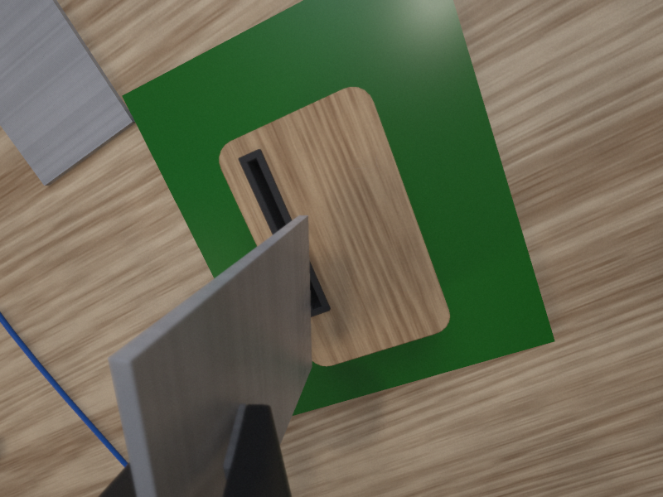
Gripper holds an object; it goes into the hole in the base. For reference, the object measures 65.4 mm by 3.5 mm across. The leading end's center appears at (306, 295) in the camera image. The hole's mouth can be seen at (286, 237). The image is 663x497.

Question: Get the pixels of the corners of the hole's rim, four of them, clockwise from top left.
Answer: (247, 162), (256, 158), (321, 306), (313, 309)
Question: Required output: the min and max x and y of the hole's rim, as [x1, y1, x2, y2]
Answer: [247, 158, 321, 309]
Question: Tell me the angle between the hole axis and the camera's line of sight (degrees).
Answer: 18.6 degrees
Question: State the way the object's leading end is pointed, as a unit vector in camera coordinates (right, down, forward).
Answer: [0.19, -0.29, 0.94]
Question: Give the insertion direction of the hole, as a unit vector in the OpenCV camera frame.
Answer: [0.11, -0.27, 0.96]
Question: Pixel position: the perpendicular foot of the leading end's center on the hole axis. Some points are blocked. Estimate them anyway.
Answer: (282, 242)
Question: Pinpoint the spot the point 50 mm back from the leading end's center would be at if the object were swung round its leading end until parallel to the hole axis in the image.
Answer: (275, 365)
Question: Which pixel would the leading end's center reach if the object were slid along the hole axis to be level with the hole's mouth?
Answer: (309, 288)
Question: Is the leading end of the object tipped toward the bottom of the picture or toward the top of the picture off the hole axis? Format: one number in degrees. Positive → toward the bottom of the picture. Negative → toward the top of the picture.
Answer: -1.6
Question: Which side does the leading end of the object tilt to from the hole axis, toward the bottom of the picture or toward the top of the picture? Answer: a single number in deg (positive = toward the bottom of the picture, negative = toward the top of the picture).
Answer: -1.6
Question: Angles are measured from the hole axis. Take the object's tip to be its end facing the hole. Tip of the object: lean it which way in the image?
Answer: Left
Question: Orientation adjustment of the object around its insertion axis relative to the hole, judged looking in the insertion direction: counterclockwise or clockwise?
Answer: counterclockwise
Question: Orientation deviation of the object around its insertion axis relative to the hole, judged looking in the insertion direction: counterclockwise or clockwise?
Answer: clockwise
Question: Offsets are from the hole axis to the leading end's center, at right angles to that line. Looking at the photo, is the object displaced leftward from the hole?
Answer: No
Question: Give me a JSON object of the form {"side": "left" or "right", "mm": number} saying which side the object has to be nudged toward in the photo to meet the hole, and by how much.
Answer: {"side": "left", "mm": 9.1}
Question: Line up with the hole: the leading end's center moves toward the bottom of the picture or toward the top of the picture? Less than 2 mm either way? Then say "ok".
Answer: Up
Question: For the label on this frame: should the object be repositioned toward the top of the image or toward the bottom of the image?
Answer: Top
